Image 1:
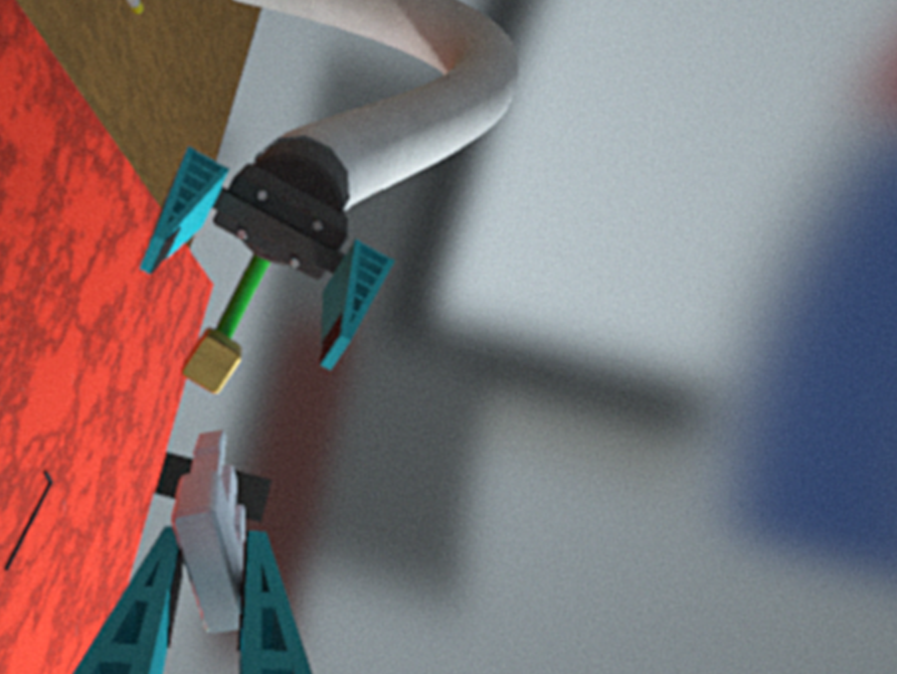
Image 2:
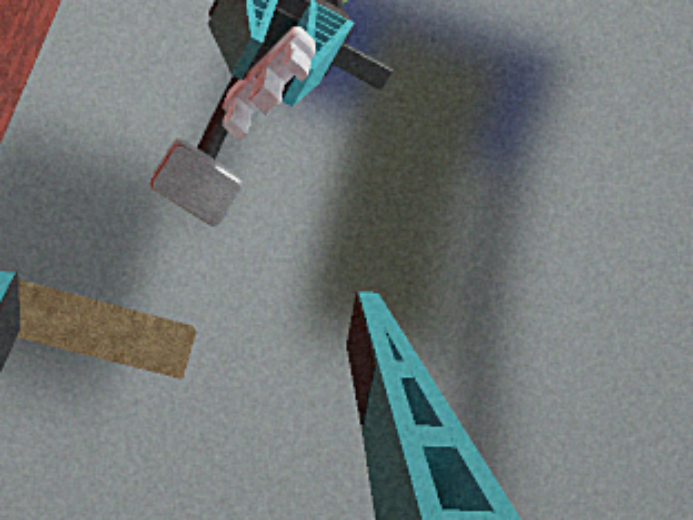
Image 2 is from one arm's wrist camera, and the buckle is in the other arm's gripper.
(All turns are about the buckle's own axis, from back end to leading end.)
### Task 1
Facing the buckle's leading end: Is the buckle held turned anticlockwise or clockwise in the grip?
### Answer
Clockwise

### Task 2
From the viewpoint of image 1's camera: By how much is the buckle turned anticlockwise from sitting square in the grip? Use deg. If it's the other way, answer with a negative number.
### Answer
16

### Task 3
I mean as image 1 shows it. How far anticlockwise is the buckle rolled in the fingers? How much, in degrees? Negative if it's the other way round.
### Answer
16

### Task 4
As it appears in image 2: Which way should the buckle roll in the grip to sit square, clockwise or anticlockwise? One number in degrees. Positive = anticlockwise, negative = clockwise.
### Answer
16
